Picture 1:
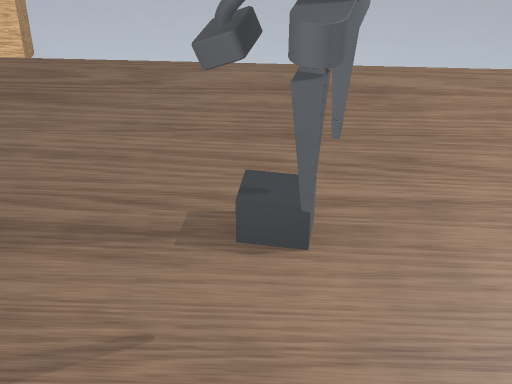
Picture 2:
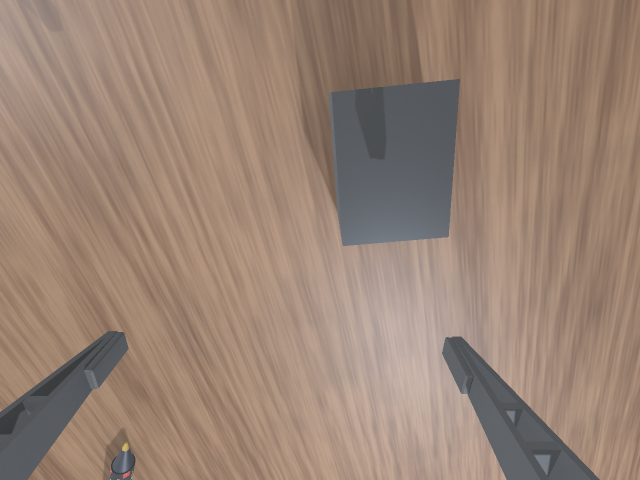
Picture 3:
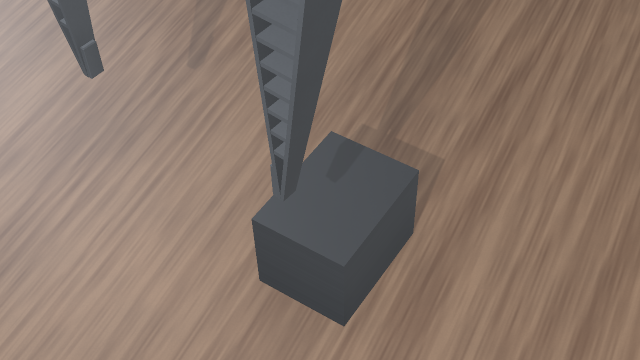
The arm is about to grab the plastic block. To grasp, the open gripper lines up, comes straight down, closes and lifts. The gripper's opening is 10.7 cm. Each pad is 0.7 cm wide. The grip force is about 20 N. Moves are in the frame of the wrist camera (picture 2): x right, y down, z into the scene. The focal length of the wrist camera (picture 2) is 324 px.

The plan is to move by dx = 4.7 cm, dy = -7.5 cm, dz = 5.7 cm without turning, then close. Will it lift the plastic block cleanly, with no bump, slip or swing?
Yes.

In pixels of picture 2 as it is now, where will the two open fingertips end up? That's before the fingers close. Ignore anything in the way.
(285, 159) and (492, 163)

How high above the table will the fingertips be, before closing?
1.9 cm
